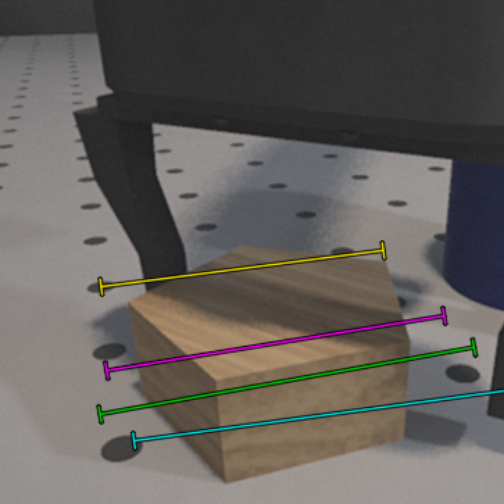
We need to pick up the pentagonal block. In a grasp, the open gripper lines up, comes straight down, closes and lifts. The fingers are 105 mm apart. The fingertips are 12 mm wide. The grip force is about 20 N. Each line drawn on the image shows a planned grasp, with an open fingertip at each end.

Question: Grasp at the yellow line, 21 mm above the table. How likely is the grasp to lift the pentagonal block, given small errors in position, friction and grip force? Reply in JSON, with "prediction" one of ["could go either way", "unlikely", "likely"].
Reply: {"prediction": "unlikely"}
